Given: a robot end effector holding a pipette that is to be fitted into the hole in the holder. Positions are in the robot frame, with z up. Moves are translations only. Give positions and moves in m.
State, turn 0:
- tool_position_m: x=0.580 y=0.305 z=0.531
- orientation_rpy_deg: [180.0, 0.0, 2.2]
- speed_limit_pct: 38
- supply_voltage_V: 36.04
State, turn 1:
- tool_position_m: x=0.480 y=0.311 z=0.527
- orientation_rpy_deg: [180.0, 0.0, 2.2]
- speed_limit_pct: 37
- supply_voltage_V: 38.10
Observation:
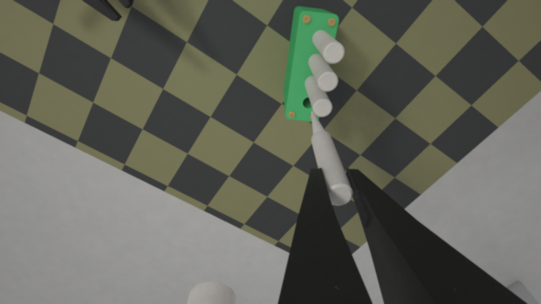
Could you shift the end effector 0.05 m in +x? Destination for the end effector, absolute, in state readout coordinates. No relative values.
x=0.530 y=0.311 z=0.527
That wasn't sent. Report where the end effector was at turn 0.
x=0.580 y=0.305 z=0.531
